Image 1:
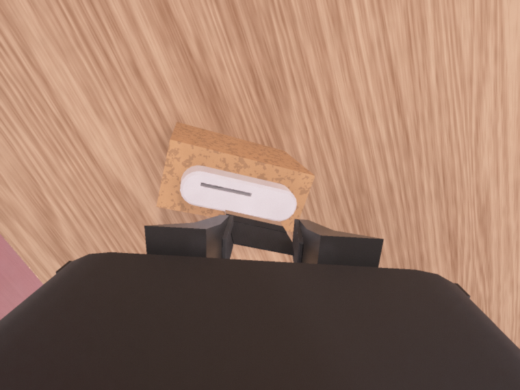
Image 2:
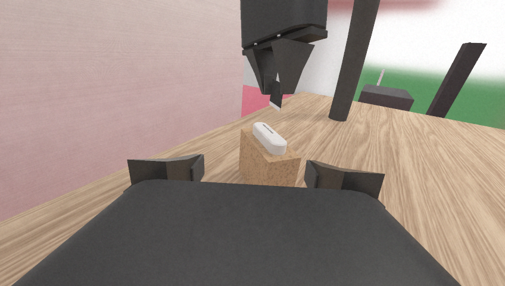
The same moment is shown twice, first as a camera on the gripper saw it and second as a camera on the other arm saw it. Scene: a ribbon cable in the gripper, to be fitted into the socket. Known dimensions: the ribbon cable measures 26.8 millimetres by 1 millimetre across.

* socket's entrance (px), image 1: [226, 189]
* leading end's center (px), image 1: [253, 217]
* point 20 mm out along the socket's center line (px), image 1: [231, 204]
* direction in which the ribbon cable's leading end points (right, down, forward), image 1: [-0.21, -0.36, 0.91]
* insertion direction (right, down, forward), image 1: [-0.20, -0.36, 0.91]
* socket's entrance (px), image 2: [267, 128]
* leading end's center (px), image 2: [274, 107]
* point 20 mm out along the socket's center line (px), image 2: [269, 112]
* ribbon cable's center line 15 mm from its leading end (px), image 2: [276, 94]
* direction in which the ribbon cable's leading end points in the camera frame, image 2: [-0.09, 0.88, 0.47]
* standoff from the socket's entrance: 29.2 mm
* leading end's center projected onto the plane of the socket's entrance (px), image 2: [271, 131]
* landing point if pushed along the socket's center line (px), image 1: [243, 194]
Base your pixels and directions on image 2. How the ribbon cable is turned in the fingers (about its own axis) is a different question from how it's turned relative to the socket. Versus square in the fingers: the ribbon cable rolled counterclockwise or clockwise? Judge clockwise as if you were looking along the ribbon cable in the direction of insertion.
clockwise
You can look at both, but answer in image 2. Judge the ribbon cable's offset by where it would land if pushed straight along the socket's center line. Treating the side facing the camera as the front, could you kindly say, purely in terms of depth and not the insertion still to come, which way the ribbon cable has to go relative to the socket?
Toward the back
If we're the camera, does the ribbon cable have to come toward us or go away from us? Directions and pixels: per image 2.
away from us
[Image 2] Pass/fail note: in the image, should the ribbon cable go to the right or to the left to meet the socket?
To the left
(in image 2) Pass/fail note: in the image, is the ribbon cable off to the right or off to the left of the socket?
Off to the right
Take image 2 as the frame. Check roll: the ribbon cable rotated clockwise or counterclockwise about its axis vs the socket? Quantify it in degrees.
2.3° clockwise
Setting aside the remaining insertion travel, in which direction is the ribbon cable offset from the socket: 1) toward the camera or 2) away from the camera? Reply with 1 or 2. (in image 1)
2
